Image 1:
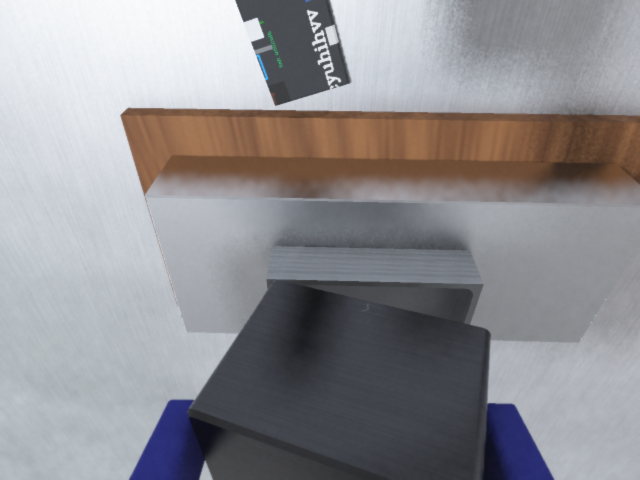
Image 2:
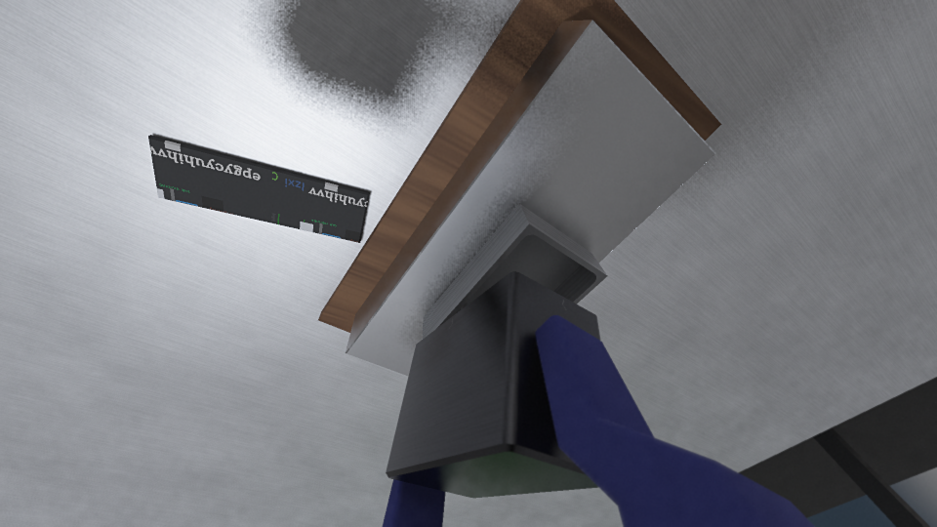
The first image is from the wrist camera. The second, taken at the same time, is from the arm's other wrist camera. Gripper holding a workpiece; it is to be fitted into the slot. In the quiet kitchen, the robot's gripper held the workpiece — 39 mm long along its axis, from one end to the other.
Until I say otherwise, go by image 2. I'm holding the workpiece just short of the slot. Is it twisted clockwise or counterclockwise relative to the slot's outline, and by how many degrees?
Counterclockwise, 2 degrees.

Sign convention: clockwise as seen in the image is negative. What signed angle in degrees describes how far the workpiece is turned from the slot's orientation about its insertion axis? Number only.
2

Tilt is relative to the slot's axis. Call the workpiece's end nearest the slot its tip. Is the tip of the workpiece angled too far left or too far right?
Too far right

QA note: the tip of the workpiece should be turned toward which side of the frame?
Left

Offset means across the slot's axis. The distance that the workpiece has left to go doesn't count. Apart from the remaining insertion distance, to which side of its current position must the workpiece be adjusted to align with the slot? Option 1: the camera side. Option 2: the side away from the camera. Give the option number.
2

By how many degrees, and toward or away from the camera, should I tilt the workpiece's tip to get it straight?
12 degrees, away from the camera.

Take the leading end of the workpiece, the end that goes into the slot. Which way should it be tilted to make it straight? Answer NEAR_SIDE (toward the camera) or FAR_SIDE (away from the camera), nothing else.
FAR_SIDE

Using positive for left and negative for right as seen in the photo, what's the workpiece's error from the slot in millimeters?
+5.9 mm
